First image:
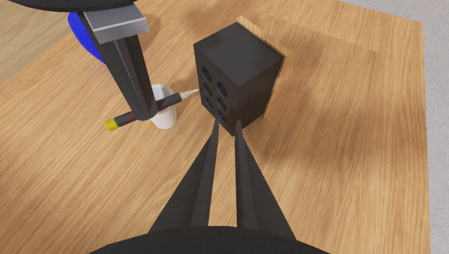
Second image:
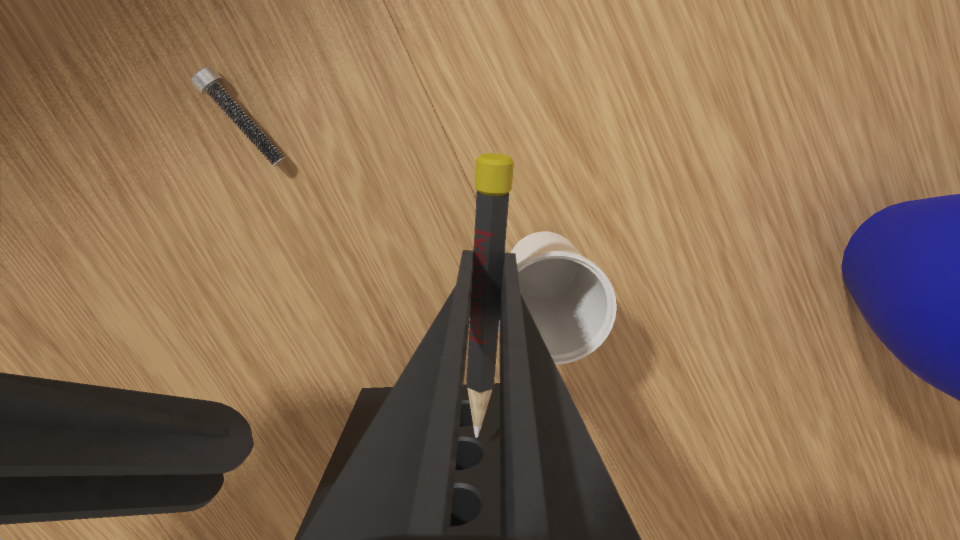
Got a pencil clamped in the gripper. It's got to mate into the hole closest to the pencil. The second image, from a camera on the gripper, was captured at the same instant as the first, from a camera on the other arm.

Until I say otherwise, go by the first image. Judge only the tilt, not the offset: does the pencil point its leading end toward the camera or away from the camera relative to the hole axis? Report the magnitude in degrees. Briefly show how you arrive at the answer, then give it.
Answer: If it were straight, the pencil would be seen about 72° from end-on
It's seen about 71° from end-on
Its back end leans 72 - 71 = 1° toward the camera, so its leading end points away from the camera
Final answer: 1 degree away
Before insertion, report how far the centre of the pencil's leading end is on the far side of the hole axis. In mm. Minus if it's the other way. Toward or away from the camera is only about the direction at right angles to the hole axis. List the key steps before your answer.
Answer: The first image: leading end at (198, 89), hole at (207, 90)
The second image: leading end at (476, 436), hole at (460, 452)
Let g be the gap along the axis, d the offset away from the first image's camera, and s the offset downward in the first image
s ≈ -5.7 mm
In the first image it looks 7.5 mm out along the axis: 0.94 g + 0.35 d = 7.5
In the second image it looks 5.9 mm across the axis (right is positive): 0.67 d - 0.75 s = 5.9
Solving: g = 7.1 mm, d = 2.4 mm
Final answer: +2.4
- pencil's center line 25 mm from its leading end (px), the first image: (176, 98)
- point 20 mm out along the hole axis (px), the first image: (192, 100)
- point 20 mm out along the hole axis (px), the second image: (455, 401)
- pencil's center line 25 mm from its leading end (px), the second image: (480, 373)
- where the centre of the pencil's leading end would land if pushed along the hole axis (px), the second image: (477, 454)
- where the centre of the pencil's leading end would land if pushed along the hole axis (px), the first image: (204, 86)
